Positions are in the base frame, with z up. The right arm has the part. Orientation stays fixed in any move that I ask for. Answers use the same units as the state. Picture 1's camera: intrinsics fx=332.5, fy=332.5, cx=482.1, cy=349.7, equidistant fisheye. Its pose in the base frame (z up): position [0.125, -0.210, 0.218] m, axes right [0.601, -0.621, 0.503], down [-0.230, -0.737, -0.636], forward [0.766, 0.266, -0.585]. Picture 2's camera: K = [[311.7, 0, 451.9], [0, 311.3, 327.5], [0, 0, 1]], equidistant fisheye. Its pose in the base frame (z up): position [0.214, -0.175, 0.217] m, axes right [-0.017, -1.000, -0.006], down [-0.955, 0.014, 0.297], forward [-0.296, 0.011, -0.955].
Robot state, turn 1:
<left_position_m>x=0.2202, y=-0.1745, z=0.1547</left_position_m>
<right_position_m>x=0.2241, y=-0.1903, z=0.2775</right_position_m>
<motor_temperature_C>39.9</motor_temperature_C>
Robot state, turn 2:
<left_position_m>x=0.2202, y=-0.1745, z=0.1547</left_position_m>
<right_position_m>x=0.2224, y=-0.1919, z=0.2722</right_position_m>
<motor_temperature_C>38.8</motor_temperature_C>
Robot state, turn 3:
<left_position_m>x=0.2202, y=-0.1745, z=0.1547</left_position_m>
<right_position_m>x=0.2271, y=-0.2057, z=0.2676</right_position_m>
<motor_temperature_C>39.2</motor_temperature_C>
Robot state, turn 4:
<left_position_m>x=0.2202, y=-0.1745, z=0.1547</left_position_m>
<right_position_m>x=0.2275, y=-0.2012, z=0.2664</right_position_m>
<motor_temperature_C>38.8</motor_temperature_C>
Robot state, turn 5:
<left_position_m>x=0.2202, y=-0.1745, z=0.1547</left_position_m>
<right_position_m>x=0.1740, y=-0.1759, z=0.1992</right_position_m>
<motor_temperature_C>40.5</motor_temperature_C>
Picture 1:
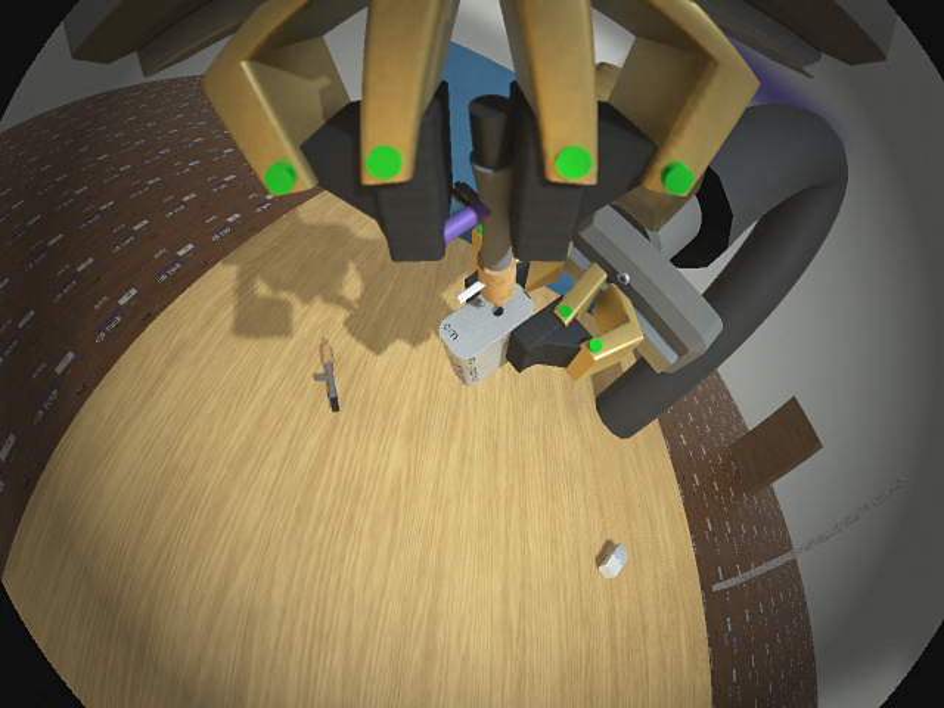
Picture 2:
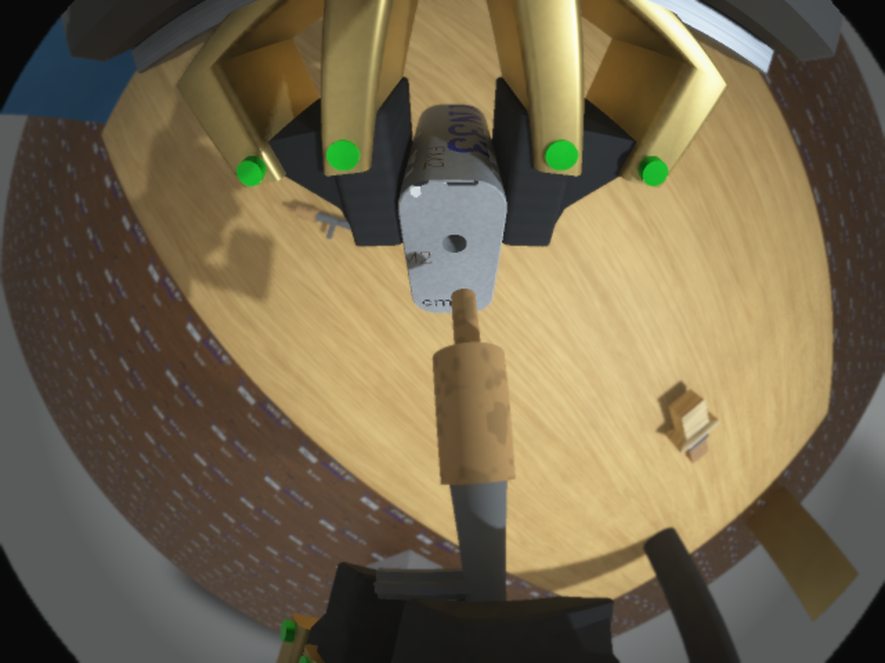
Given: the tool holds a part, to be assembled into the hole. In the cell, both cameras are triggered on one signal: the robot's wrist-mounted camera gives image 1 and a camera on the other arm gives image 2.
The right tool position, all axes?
x=0.1740, y=-0.1759, z=0.1992

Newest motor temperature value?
40.5 C

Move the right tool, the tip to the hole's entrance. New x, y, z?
x=0.1813, y=-0.1748, z=0.1927

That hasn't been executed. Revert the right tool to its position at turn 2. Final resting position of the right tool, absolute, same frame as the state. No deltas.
x=0.2224, y=-0.1919, z=0.2722
